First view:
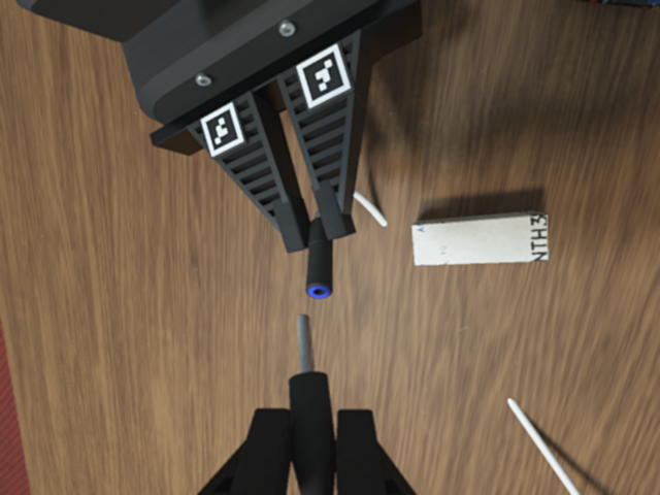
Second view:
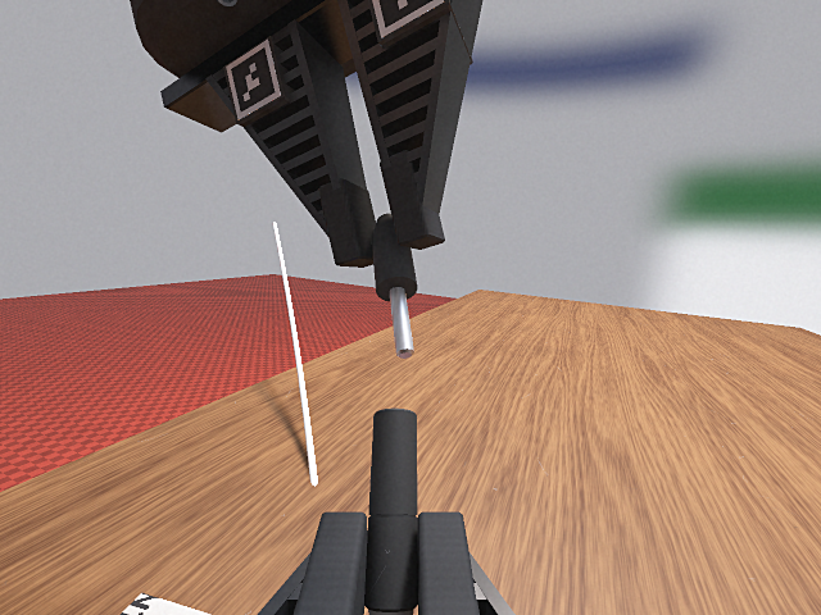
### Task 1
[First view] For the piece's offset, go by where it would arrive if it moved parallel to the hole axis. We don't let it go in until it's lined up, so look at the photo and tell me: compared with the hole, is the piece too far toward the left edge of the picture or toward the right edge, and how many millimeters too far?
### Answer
Toward the left edge, 4.6 mm
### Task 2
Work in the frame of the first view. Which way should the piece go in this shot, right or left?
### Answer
It should go right.
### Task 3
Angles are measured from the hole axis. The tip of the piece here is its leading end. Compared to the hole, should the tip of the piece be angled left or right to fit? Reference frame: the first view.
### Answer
Right.
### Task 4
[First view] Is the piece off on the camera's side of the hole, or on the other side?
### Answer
the camera's side
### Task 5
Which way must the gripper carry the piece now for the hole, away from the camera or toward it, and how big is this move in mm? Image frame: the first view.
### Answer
Away from the camera, 3.5 mm.
